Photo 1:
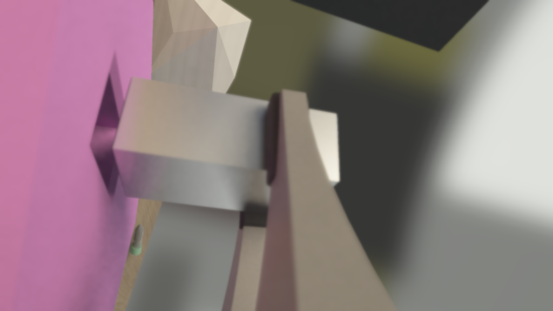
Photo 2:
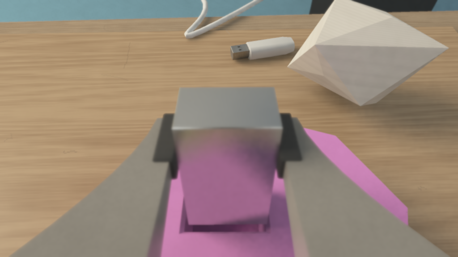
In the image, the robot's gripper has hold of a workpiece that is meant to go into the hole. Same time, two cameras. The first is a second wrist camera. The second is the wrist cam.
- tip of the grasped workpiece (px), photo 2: (227, 203)
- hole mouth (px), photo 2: (225, 206)
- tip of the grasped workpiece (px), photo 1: (127, 141)
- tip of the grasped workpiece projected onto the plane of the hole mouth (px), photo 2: (227, 208)
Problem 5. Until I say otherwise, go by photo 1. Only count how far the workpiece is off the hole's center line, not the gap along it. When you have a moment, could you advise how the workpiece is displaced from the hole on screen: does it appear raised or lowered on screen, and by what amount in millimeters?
Lowered, 1.2 mm
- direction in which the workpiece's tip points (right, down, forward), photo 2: [0.00, 0.73, 0.69]
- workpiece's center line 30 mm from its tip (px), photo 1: (262, 161)
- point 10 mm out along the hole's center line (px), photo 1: (161, 140)
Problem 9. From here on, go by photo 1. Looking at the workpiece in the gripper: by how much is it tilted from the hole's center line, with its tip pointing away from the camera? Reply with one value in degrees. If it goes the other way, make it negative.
1
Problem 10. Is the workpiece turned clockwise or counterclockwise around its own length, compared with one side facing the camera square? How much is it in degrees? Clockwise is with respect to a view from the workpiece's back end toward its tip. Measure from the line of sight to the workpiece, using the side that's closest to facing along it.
clockwise, 27°
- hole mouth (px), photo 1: (113, 134)
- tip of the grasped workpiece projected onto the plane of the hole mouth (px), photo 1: (113, 140)
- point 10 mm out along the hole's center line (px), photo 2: (224, 189)
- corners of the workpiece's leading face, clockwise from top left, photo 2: (192, 184), (262, 184), (266, 224), (188, 225)
